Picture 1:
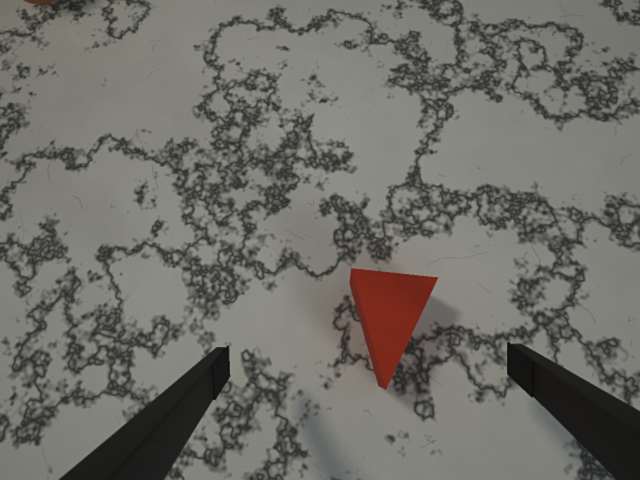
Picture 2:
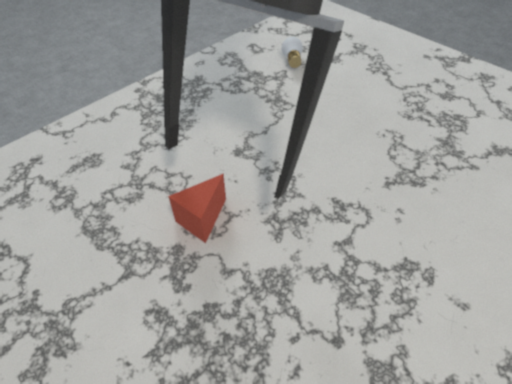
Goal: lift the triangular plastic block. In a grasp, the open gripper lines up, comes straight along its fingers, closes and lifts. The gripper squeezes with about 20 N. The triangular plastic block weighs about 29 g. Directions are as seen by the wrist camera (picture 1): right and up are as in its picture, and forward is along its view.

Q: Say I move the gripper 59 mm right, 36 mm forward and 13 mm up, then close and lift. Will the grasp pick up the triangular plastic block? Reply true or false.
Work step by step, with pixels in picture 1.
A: Open fingertips: (377, 311) and (606, 308)
Their height above the table: 21 mm
Way in: a finger hits the triangular plastic block at (381, 334).
Answer: false

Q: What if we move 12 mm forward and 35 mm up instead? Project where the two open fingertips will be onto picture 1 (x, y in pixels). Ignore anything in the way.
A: (236, 264) and (493, 259)

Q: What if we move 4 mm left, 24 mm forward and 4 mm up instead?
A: (232, 336) and (472, 333)

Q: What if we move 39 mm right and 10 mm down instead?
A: (335, 389) and (615, 386)

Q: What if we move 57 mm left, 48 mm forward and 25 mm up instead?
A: (132, 282) and (342, 278)
